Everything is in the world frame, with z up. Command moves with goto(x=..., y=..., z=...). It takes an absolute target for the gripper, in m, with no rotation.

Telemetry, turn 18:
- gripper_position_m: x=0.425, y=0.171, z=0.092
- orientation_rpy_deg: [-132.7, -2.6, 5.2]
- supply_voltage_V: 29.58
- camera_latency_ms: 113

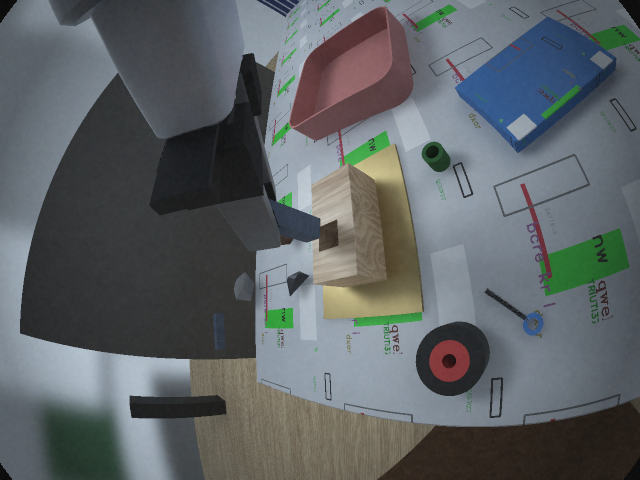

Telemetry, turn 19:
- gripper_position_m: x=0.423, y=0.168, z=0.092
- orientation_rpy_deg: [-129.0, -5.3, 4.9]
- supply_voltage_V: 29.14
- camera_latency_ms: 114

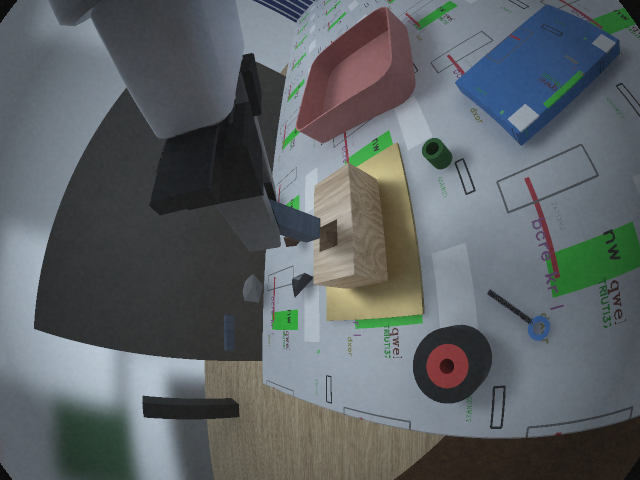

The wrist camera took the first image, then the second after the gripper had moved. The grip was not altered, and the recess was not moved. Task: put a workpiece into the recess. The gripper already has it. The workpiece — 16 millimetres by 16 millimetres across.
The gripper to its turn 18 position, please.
goto(x=0.425, y=0.171, z=0.092)
